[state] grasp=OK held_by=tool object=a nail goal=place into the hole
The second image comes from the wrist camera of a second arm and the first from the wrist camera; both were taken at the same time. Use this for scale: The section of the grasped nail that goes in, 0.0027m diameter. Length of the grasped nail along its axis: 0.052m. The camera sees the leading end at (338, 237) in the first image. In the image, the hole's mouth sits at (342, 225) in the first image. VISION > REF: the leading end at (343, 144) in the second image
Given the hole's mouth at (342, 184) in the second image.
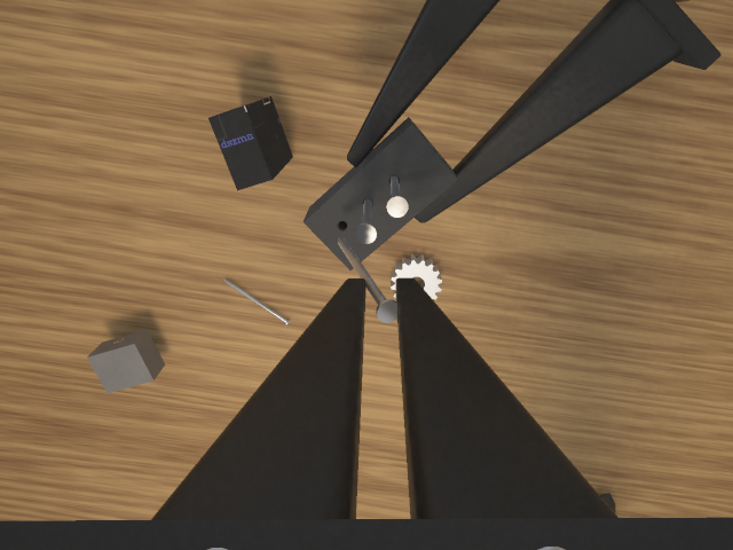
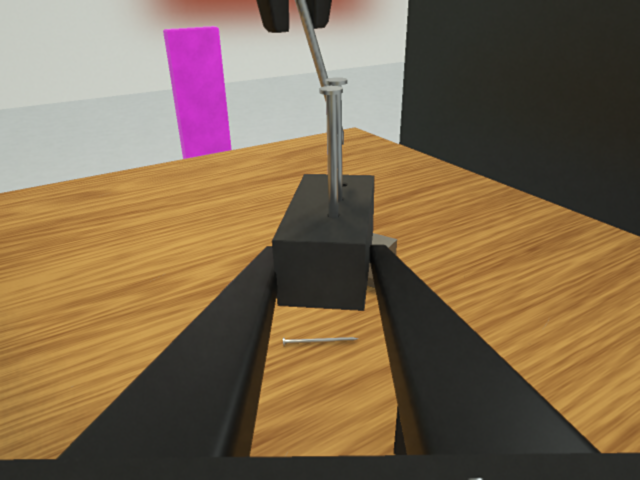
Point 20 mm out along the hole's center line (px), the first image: (338, 244)
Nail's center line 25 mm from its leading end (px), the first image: (359, 267)
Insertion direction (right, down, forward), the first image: [0.01, -0.39, 0.92]
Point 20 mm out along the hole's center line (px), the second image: (341, 122)
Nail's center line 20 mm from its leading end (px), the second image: (324, 82)
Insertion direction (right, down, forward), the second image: [0.03, 0.87, 0.49]
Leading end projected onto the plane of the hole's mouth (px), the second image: (343, 184)
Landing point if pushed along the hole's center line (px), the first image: (341, 225)

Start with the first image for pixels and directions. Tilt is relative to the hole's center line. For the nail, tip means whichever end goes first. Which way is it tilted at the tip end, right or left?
left
